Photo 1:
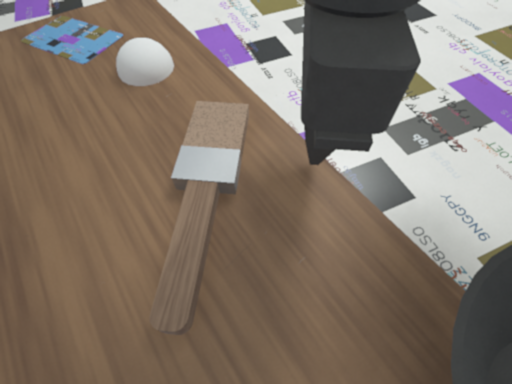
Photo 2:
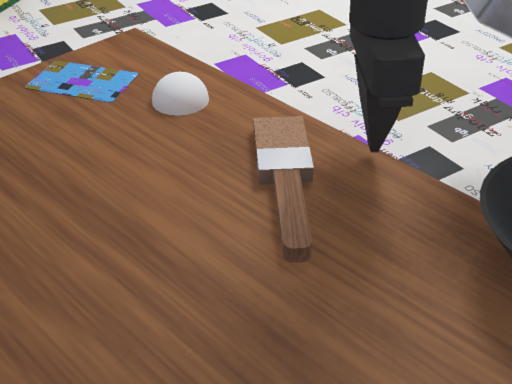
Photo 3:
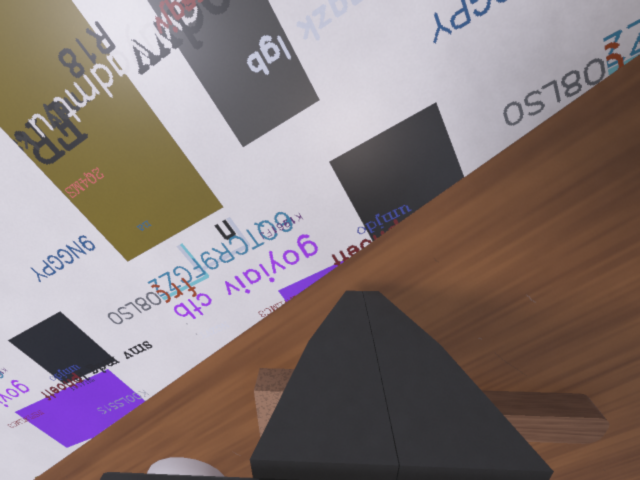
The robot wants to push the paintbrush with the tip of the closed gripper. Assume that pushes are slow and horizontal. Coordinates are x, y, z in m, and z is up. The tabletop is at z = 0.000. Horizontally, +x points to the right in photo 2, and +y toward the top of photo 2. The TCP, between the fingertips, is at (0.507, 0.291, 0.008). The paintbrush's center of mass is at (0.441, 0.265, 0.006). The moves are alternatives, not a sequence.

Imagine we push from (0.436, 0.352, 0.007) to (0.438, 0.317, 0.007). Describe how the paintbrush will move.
It slides along with almost no turn.

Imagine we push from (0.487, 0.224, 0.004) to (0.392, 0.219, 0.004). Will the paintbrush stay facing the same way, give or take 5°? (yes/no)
no

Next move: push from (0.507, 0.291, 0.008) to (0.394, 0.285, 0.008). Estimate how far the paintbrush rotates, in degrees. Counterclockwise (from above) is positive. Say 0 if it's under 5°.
44

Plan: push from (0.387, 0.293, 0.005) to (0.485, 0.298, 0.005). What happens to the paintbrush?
It slides, and turns clockwise by about 45° (seen from above).

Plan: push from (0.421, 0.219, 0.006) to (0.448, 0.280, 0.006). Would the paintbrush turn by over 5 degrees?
No.

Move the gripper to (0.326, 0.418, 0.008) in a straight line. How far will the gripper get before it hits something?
About 0.057 m

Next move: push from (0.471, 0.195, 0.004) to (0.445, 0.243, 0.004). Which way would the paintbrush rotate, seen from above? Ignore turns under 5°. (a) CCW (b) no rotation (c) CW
c

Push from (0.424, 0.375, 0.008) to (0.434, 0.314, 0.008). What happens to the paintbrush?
It slides along with almost no turn.

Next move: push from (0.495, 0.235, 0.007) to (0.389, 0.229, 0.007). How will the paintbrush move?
It slides, and turns clockwise by about 45° (seen from above).

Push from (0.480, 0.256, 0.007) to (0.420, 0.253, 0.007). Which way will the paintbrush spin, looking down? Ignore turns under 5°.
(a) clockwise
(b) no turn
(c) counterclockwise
a
